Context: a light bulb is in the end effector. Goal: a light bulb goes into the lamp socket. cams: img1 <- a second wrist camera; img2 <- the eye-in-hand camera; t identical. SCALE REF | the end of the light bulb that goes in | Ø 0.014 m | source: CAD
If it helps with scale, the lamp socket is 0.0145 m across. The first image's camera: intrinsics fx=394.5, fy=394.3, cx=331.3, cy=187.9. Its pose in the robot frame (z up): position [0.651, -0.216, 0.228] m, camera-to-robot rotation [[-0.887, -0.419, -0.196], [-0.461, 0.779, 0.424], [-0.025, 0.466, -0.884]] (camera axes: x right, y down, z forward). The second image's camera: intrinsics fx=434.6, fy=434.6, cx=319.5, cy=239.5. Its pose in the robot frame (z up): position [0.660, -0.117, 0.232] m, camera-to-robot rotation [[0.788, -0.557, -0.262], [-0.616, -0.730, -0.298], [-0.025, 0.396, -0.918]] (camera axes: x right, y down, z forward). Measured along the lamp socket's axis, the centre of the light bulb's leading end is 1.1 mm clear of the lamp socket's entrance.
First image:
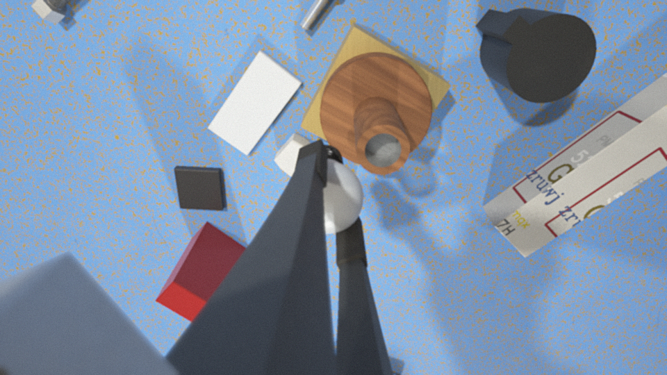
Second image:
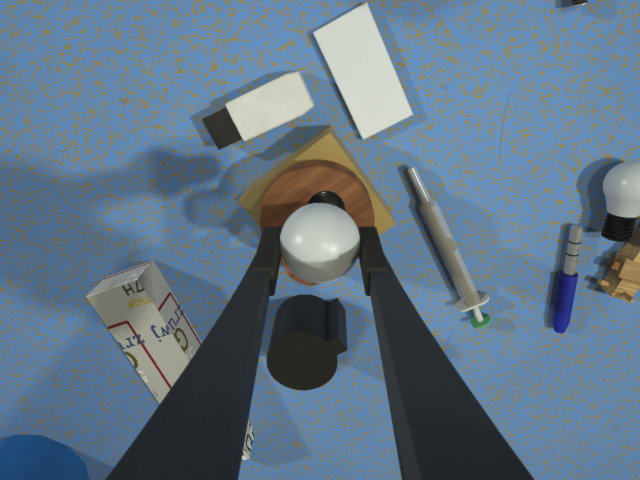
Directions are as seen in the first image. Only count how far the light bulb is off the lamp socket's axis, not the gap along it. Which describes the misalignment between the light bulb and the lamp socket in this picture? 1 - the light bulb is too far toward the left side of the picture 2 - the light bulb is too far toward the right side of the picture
1

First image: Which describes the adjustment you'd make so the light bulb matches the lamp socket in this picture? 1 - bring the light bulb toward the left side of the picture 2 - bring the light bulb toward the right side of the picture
2

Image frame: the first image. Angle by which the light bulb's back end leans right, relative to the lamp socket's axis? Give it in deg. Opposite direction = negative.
3

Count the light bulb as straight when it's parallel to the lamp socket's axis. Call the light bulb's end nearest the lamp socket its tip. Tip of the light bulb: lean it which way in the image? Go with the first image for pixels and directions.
Right

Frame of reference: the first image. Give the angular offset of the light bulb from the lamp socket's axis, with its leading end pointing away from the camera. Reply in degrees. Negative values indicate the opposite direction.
-2

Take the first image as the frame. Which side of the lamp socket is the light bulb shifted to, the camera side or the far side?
The far side, 2 mm.

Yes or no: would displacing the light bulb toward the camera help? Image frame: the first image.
Yes

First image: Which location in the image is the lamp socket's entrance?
(382, 150)

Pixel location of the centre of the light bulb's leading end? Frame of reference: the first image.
(325, 159)

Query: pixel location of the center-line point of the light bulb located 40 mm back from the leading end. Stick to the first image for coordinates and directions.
(328, 214)

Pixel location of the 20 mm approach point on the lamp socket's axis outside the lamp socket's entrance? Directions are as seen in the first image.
(388, 172)

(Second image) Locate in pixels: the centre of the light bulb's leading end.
(326, 207)

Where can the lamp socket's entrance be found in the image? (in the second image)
(310, 261)

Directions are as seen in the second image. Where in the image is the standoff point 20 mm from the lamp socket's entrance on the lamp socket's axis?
(307, 286)

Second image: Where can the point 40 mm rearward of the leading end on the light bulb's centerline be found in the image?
(317, 259)

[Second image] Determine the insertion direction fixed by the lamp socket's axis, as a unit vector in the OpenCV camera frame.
[0.02, -0.40, 0.92]

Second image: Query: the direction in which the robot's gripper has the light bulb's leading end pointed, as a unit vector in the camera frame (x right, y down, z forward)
[0.08, -0.43, 0.90]

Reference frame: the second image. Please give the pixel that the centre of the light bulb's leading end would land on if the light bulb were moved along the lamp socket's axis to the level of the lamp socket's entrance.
(326, 206)

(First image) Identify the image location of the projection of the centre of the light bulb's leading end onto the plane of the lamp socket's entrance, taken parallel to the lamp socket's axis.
(325, 158)
